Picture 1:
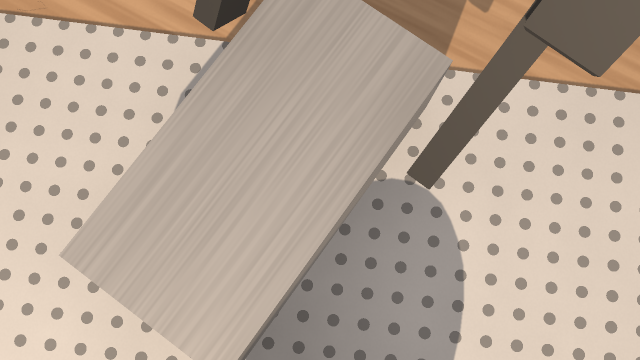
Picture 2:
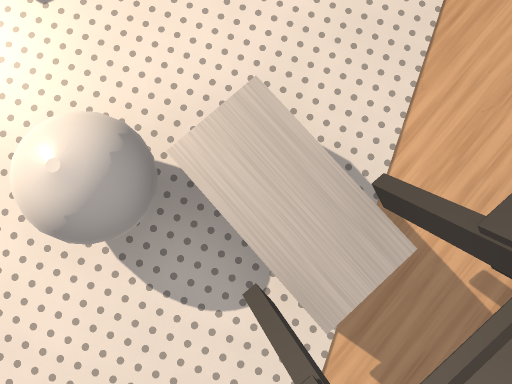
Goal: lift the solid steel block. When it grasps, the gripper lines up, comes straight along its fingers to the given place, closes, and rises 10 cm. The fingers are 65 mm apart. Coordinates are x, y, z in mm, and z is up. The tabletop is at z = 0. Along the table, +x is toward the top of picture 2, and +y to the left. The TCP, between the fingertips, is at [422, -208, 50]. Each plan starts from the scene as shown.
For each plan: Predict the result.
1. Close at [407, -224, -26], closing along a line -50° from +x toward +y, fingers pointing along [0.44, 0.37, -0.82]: A finger hits the table on the way in.
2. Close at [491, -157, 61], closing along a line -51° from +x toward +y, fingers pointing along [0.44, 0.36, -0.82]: The fingers miss it, and close on air.
